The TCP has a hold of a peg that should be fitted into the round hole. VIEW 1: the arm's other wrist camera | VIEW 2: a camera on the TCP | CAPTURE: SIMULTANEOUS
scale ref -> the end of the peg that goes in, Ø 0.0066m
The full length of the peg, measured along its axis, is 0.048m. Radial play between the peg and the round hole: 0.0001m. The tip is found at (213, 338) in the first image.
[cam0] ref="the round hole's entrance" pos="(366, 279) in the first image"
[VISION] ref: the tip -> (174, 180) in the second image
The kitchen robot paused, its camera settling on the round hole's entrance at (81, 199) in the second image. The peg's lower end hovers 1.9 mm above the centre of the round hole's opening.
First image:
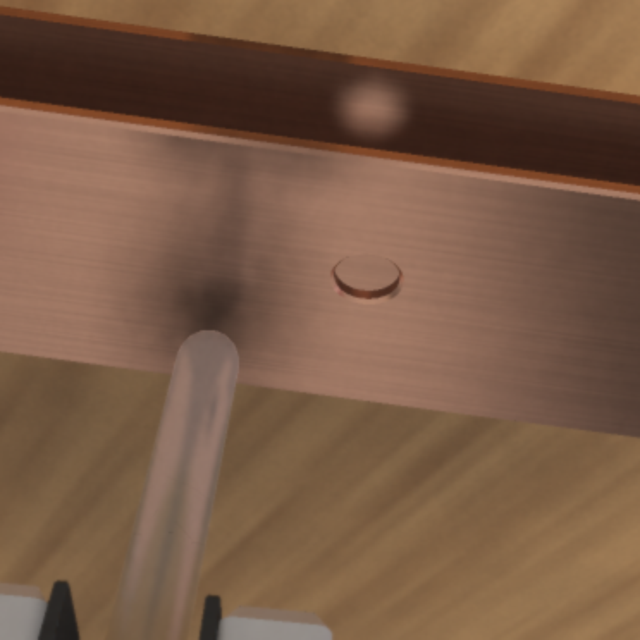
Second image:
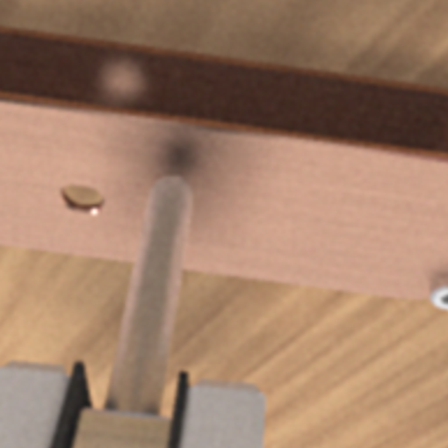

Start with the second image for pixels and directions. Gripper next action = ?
Move the peg 13 mm left and 13 mm to the far side. Then slide it straight in.
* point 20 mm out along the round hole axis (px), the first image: (360, 461)
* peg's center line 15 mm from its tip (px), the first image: (184, 467)
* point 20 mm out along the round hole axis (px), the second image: (40, 320)
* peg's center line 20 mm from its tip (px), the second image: (150, 311)
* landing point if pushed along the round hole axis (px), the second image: (176, 171)
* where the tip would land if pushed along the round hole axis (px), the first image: (215, 323)
